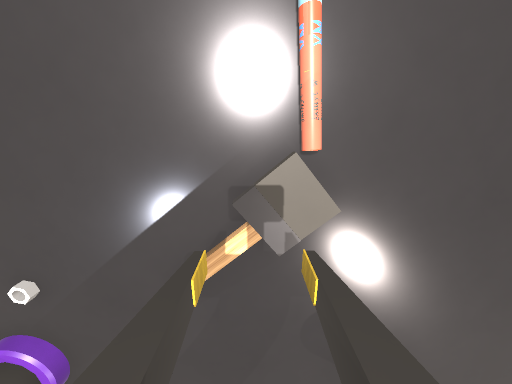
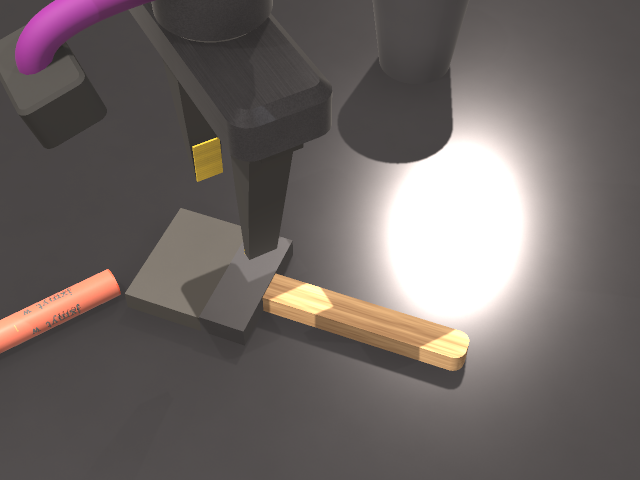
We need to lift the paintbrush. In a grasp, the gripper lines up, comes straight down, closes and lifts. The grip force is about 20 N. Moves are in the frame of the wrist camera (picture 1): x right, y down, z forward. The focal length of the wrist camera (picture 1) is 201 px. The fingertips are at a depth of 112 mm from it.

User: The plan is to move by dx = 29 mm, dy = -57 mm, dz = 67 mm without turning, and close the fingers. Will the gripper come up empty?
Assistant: Yes

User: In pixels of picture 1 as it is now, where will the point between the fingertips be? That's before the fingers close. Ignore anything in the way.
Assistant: [287, 171]

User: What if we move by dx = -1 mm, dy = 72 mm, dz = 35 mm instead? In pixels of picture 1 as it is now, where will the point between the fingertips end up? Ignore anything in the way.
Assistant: [253, 344]

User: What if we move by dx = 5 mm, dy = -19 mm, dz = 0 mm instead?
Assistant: [262, 227]

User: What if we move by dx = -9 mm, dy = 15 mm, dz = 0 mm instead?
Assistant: [238, 287]
